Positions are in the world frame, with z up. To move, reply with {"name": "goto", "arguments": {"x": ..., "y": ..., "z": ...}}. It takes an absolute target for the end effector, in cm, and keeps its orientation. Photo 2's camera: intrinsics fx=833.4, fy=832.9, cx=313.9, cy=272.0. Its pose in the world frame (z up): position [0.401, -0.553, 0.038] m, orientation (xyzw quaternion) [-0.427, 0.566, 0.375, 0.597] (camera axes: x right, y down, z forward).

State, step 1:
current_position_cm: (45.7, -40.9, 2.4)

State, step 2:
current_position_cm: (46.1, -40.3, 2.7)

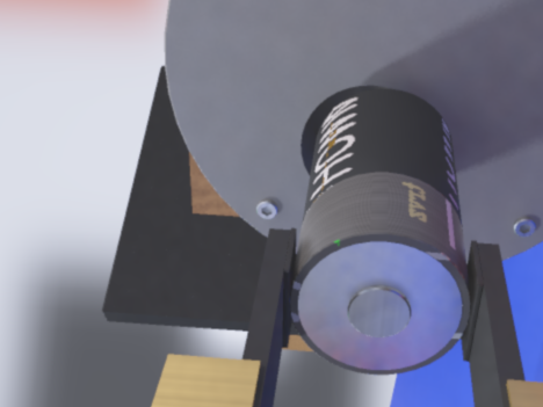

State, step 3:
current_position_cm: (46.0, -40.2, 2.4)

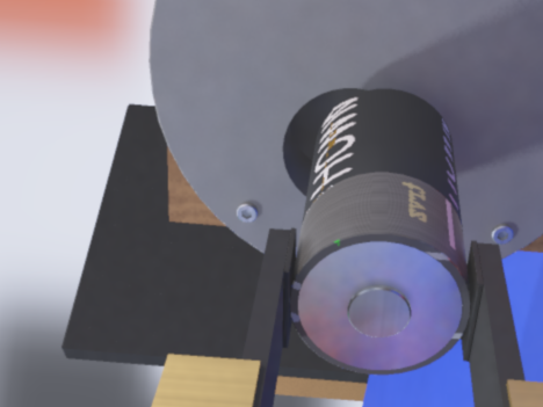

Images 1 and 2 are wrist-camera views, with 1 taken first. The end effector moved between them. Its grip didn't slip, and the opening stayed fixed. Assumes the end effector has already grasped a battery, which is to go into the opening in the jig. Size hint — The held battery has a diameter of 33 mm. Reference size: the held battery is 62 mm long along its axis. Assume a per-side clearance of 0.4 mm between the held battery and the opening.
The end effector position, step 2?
(46.1, -40.3, 2.7)

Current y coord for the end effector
-40.2
